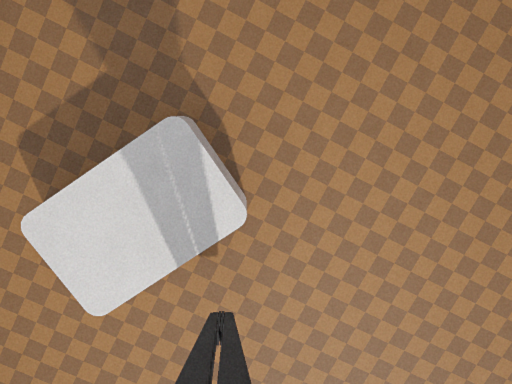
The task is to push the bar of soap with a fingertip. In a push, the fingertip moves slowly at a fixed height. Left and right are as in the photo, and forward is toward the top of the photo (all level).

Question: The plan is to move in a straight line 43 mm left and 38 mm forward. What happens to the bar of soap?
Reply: It slides, and turns clockwise by about 30° (seen from above).

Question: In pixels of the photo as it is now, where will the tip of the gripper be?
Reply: (116, 235)

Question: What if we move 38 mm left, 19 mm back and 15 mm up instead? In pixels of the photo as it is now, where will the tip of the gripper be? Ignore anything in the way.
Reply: (128, 379)

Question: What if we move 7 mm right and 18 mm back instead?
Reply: (238, 355)
